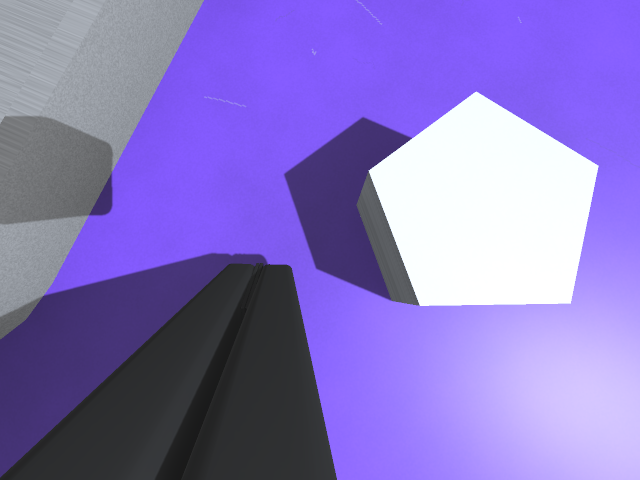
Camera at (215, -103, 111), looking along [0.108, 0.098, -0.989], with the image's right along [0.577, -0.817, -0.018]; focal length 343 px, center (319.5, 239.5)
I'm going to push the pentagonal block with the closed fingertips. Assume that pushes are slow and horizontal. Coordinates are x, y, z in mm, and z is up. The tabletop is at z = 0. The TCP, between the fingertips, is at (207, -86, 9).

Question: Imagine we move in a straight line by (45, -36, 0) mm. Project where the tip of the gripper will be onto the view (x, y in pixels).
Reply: (447, 226)

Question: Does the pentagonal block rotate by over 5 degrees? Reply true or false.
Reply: false
